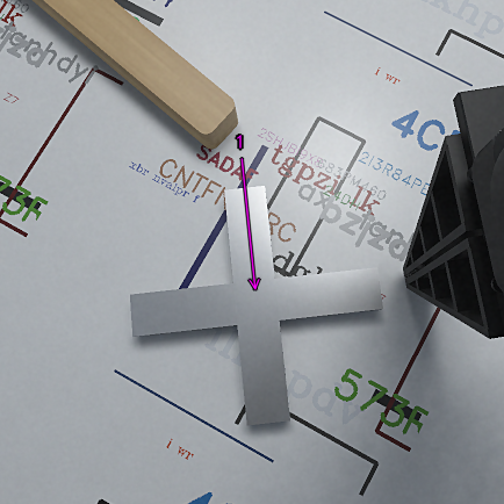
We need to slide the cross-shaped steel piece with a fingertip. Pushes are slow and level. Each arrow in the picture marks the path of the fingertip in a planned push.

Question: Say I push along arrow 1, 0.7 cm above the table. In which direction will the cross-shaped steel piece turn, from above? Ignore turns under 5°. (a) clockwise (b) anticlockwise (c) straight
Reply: c

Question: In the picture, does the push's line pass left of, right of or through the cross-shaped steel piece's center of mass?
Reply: Through it

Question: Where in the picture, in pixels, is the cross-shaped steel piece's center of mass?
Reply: [256, 302]
